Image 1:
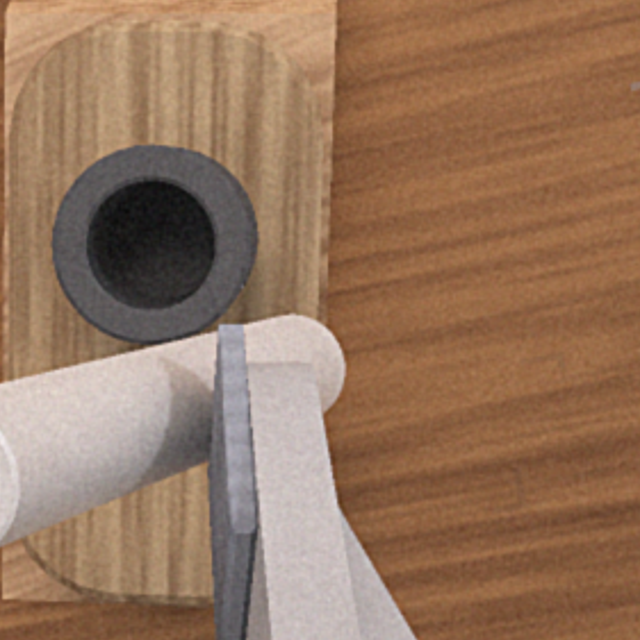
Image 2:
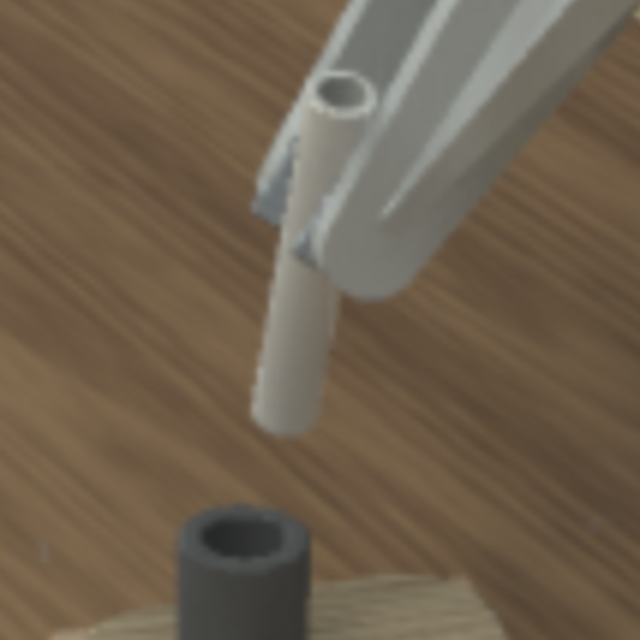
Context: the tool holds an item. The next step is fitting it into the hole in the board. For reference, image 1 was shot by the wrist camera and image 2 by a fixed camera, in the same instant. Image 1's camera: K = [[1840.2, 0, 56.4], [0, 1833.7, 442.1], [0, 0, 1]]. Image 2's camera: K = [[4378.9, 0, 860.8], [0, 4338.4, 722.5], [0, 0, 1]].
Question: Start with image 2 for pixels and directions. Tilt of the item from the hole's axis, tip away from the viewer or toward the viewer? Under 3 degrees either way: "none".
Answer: Away
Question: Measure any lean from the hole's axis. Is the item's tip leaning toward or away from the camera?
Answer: It's leaning away from the camera.
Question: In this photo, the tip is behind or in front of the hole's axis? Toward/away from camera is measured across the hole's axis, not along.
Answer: Behind
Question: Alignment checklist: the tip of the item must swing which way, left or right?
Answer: right
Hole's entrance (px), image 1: [150, 245]
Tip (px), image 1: [292, 368]
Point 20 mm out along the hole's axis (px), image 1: [121, 258]
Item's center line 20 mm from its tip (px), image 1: [185, 403]
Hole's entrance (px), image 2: [244, 535]
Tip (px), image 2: [284, 412]
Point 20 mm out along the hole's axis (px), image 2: [247, 382]
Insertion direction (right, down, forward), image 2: [-0.09, 0.84, 0.53]
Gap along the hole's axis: 9.3 mm
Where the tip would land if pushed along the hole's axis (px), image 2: [283, 481]
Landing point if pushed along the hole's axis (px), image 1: [294, 355]
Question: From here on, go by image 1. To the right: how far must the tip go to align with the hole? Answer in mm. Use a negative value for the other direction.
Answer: -10.9
